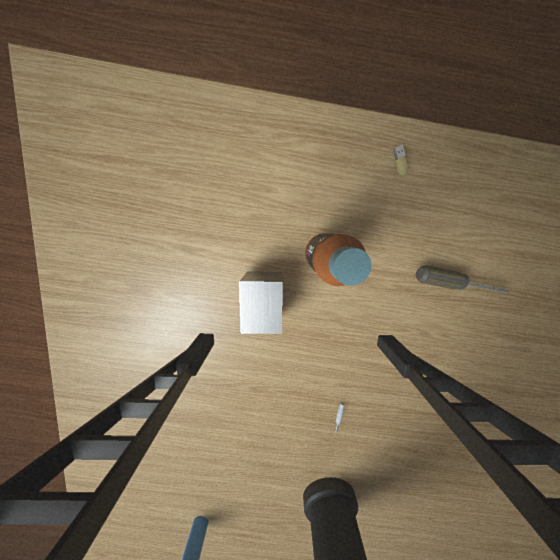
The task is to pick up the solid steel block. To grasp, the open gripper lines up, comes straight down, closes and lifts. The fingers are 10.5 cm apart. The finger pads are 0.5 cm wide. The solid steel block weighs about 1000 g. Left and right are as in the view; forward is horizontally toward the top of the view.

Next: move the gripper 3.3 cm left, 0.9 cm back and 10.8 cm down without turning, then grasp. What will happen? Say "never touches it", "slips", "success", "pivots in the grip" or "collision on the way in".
success

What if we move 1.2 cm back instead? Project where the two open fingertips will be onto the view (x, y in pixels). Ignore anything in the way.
[215, 355] and [375, 357]

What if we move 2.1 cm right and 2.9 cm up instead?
[236, 368] and [444, 371]
